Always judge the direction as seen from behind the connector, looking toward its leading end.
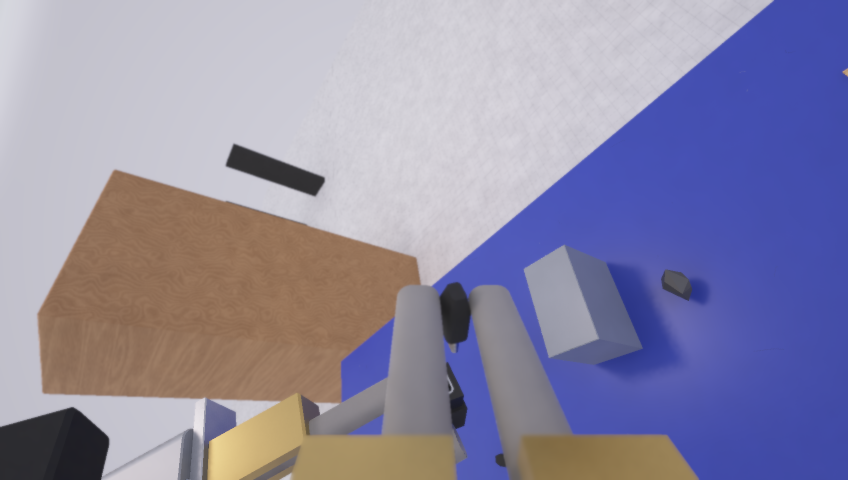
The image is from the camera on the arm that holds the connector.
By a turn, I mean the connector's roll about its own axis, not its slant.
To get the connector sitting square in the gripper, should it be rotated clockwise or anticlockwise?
Clockwise
